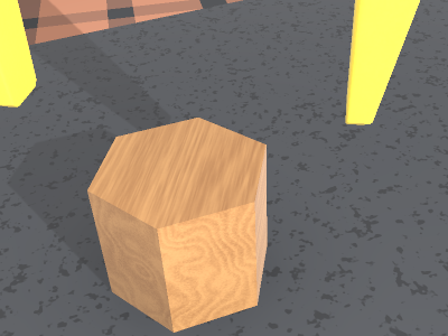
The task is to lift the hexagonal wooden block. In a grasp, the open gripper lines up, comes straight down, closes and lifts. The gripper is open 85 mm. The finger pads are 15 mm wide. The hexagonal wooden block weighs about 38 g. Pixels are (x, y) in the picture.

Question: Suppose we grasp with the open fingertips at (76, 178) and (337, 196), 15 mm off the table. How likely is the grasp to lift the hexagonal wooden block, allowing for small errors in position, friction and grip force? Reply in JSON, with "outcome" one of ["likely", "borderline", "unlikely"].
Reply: {"outcome": "borderline"}
